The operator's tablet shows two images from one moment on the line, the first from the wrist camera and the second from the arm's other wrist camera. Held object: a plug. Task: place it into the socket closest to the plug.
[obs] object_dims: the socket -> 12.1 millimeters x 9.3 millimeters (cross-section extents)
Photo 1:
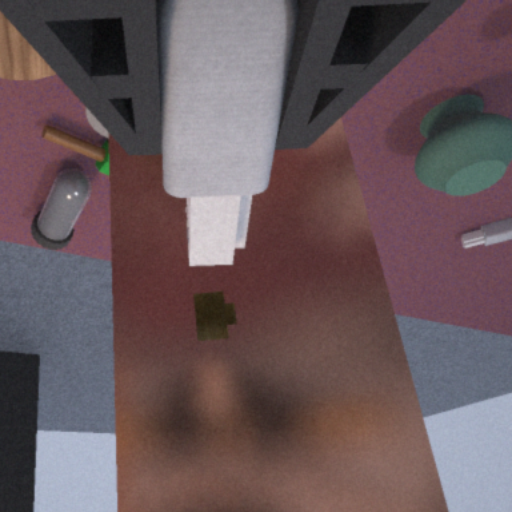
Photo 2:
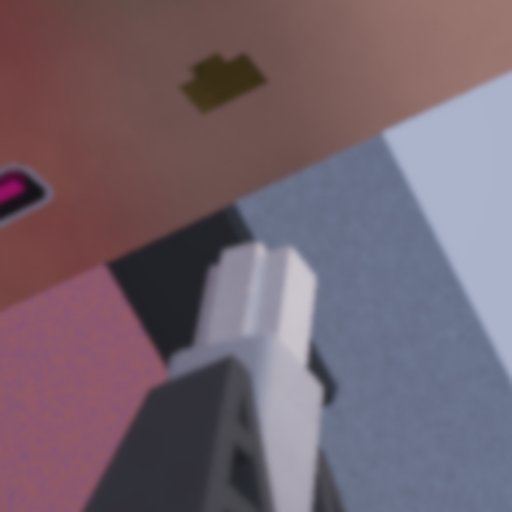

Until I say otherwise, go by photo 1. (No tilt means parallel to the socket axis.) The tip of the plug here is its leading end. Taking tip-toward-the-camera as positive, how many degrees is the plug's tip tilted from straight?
10 degrees

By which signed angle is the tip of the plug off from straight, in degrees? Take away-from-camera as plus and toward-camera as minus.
-10°

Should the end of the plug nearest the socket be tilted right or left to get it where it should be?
right

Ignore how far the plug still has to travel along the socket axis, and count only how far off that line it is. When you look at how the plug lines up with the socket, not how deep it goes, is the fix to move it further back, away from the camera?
Yes

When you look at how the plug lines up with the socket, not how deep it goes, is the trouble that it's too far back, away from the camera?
No

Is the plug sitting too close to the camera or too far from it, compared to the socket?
Too close
